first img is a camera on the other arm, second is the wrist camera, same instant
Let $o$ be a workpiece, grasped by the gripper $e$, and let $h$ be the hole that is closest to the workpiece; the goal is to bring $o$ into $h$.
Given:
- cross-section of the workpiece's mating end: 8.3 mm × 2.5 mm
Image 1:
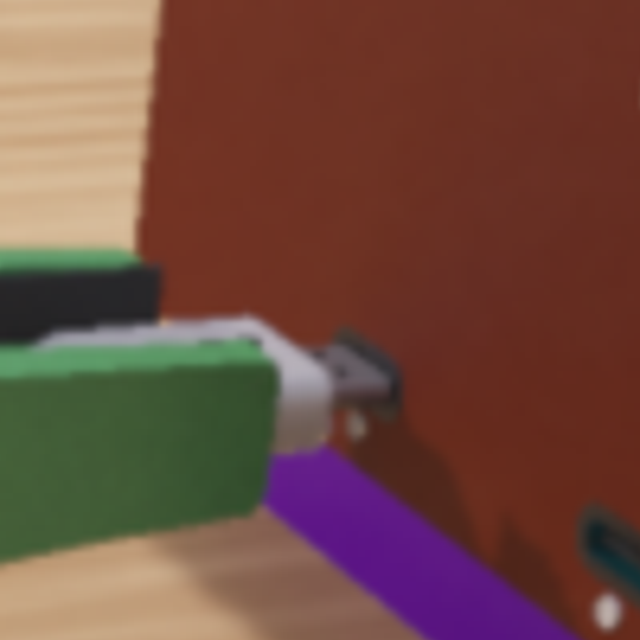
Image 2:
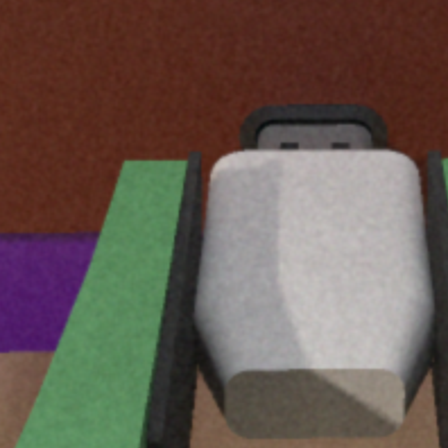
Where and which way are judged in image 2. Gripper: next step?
It's lined up and straight, so push it straight in.
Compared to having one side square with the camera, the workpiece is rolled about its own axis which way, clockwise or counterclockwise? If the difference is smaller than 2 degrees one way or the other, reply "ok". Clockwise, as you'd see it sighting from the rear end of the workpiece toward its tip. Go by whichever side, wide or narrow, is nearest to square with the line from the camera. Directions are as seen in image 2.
ok
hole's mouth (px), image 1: (366,373)
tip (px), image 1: (365,375)
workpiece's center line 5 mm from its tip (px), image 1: (309,380)
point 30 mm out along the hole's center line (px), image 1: (14,407)
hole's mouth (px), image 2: (313,136)
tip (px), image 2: (314,138)
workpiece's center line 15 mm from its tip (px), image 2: (314,255)
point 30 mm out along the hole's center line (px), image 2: (313,406)
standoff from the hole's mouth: 0 mm
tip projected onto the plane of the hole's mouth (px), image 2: (314,137)
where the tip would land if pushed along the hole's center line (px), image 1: (366,375)
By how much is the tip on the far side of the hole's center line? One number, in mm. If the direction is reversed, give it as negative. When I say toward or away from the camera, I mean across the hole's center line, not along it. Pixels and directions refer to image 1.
0
